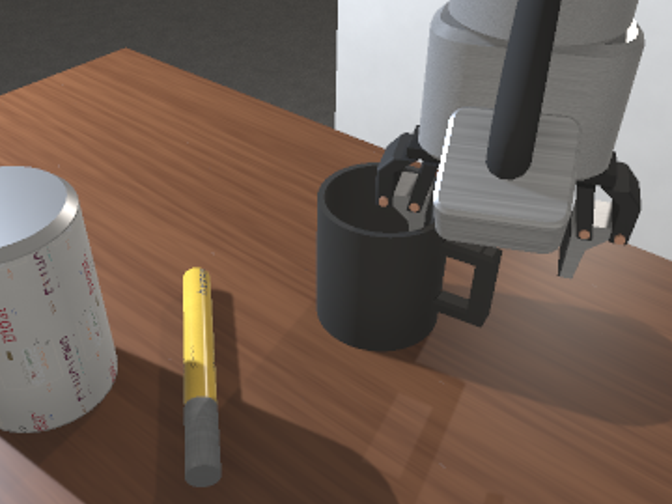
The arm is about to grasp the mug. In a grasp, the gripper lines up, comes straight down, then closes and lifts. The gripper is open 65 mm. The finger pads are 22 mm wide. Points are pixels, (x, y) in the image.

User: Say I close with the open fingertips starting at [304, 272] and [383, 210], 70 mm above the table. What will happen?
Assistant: It's held firmly, and lifts cleanly.
